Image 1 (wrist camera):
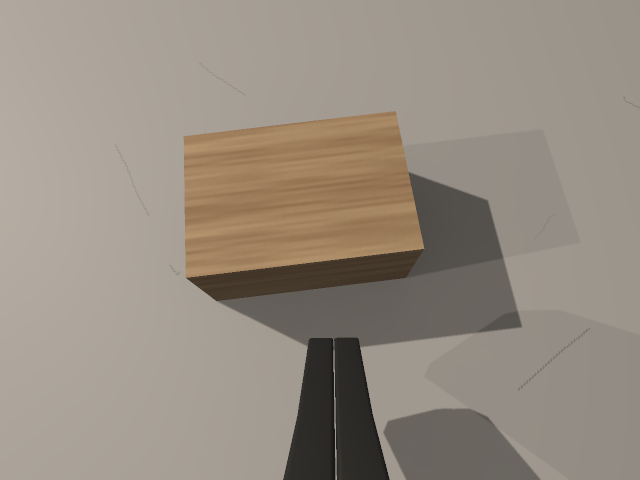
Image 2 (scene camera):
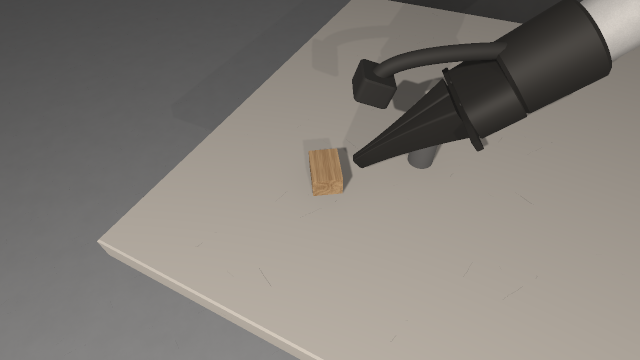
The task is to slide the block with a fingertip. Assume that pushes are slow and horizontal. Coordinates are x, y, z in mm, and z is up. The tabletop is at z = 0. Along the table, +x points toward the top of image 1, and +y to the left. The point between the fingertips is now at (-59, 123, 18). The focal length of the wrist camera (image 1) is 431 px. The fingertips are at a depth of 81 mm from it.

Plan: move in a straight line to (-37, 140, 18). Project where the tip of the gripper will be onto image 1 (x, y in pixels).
(253, 253)

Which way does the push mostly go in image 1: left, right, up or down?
up

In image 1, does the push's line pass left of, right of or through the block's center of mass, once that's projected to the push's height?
Left of it

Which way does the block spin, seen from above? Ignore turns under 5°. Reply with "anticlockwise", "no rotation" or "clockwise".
clockwise

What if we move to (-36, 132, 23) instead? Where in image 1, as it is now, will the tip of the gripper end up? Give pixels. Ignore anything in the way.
(289, 238)

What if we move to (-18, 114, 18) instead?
(374, 168)

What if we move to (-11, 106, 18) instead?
(411, 139)

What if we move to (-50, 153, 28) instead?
(163, 308)
